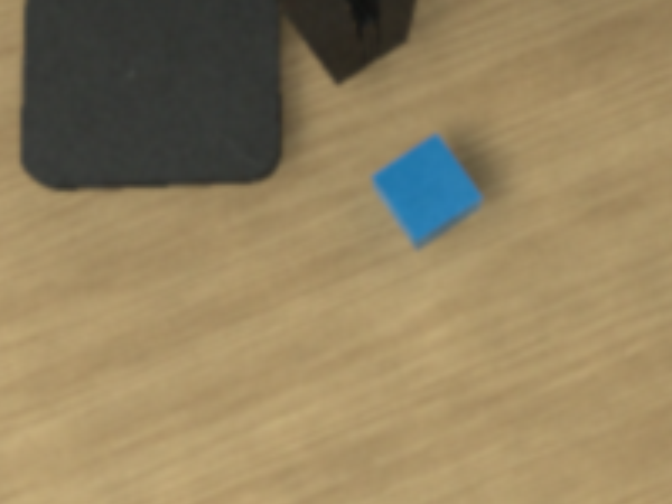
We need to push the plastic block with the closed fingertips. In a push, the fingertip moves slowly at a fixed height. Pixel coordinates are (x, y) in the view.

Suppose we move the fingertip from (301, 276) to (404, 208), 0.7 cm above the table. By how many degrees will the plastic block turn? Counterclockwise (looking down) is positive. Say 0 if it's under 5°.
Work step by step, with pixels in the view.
In the view, it goes mostly right.
The center of mass is at (426, 192).
The push's line passes through the center of mass.
Pushing right, through the center of mass, slides it with almost no turn.
Answer: 0
